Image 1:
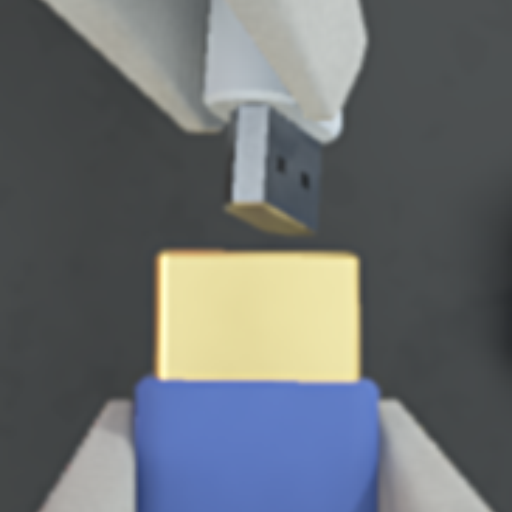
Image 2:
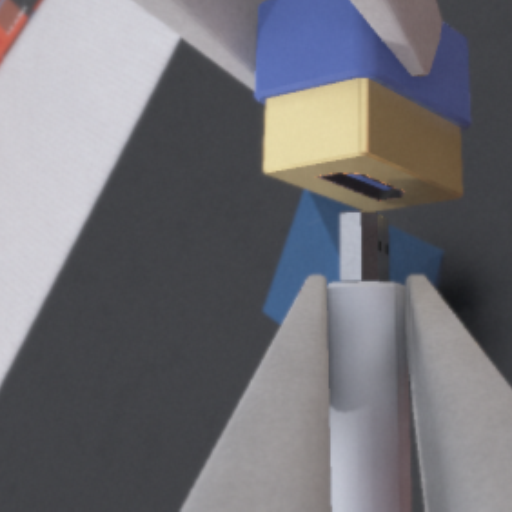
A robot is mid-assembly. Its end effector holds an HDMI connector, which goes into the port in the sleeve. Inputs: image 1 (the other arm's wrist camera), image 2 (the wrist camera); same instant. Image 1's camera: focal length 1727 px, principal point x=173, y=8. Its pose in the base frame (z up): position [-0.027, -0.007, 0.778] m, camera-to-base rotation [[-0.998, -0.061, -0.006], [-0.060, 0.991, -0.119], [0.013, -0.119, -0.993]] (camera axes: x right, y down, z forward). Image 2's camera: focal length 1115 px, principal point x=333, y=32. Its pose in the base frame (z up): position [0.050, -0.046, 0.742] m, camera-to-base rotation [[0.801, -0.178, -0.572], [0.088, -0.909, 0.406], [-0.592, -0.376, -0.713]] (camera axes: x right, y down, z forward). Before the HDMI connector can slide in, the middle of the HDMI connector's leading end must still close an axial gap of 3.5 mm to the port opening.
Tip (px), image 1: x=266, y=220
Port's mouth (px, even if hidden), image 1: x=253, y=259
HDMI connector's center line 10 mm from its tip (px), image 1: x=273, y=111
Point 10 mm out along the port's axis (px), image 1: x=254, y=145
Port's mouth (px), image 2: x=366, y=186
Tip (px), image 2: x=366, y=215
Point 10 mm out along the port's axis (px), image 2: x=366, y=261
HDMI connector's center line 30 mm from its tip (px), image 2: x=369, y=453
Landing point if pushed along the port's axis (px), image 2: x=366, y=190
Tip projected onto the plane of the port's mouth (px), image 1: x=266, y=260
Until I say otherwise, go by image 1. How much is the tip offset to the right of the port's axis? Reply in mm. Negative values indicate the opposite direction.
1.2
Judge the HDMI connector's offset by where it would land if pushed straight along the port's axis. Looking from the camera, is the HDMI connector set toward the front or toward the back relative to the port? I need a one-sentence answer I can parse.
It is set toward the back.
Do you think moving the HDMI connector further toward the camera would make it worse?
No
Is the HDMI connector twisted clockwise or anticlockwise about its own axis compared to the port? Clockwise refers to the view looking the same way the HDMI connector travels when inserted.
Clockwise
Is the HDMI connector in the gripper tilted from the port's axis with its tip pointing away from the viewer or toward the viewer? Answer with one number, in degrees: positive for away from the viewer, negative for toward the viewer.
-7.0
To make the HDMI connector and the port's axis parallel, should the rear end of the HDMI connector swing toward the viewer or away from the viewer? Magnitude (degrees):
Toward, 7.0°
